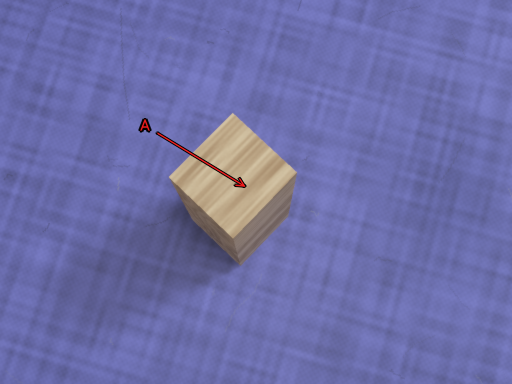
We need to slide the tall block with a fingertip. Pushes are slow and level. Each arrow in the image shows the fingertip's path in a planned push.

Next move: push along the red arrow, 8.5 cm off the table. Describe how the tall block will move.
It starts to tip over.
